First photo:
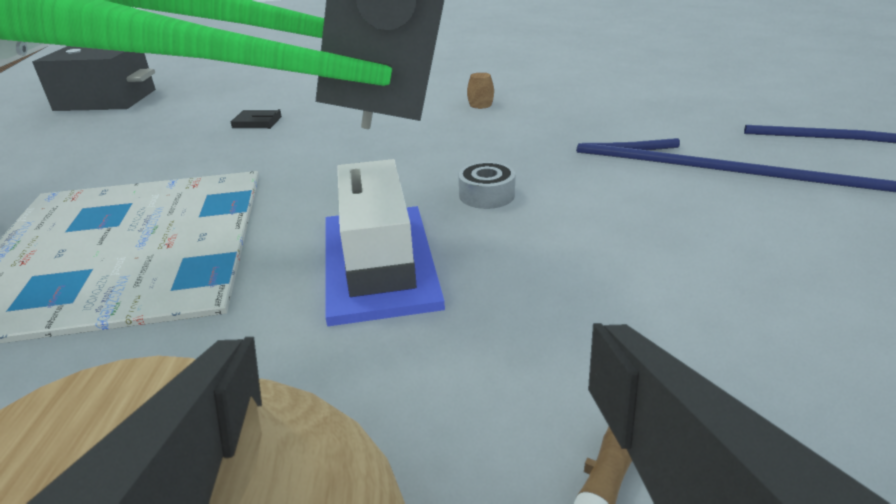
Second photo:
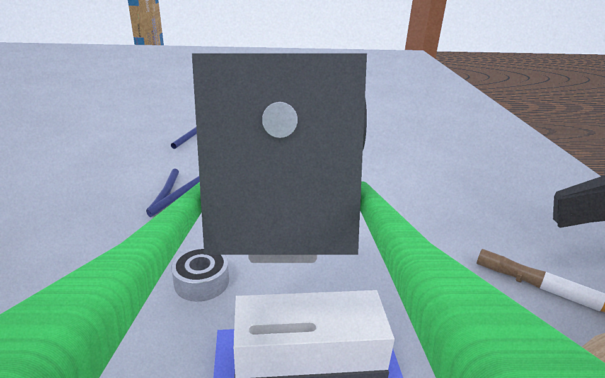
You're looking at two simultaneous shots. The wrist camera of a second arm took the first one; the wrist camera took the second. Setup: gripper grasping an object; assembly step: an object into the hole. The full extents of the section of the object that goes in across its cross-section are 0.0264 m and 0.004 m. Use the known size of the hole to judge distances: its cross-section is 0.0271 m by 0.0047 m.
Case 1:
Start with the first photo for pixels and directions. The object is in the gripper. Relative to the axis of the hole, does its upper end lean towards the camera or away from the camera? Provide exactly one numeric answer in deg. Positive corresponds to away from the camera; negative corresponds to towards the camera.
0

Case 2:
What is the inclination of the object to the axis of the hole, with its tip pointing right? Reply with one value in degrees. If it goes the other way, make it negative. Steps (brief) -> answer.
Tip at (366, 119)
30 mm back along its center line: (377, 47)
If it were straight, that would be at (357, 46)
The difference has a component of 19.3 px right
At about 2.51 px/mm, that's 19.3 / 2.51 = 7.7 mm
Its upper end leans asin(7.7 / 30) = 15° that way, so its tip points left
=> -15

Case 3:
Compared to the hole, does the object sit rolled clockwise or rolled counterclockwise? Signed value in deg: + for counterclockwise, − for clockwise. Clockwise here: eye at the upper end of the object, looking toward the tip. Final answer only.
-5
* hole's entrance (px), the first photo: (356, 180)
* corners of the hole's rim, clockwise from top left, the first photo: (349, 168), (359, 167), (362, 192), (351, 193)
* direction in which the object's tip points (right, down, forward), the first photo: [-0.21, 0.85, 0.49]
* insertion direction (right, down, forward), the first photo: [0.04, 0.84, 0.54]
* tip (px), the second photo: (282, 260)
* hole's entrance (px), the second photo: (282, 327)
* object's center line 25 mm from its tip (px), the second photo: (282, 198)
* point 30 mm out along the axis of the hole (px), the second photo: (284, 270)
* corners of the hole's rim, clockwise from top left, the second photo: (249, 324), (314, 321), (316, 330), (249, 334)
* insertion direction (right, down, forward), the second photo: [-0.03, 0.86, 0.50]
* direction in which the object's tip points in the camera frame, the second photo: [0.00, 0.96, 0.27]
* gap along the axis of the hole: 27.8 mm
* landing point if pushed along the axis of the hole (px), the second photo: (281, 312)
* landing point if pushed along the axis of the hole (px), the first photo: (373, 178)

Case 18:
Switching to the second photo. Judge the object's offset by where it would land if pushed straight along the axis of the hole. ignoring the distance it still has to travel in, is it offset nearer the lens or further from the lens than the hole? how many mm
further from the lens, 7.8 mm

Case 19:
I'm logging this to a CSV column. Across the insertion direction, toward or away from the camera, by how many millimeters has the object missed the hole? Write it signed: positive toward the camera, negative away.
-7.8

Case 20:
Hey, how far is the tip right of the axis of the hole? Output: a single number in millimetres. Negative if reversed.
-0.5
